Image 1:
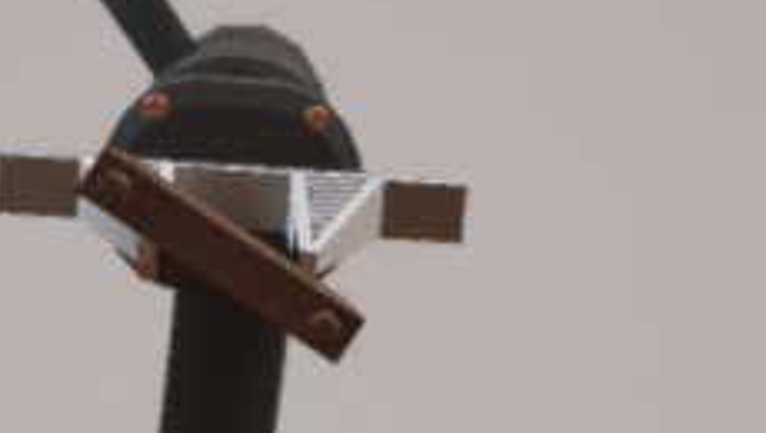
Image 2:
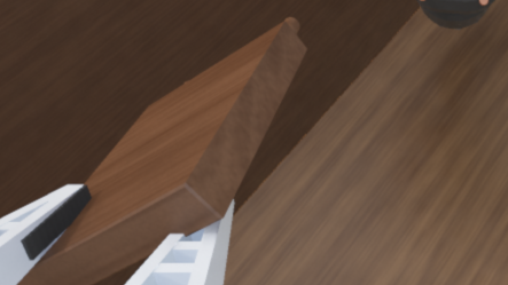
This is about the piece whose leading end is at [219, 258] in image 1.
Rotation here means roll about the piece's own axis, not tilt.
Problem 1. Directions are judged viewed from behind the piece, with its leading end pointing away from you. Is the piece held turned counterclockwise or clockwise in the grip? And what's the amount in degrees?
Counterclockwise, 30°

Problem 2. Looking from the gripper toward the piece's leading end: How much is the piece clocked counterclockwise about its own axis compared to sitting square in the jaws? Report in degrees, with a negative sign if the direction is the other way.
30

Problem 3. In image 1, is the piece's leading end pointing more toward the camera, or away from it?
Toward
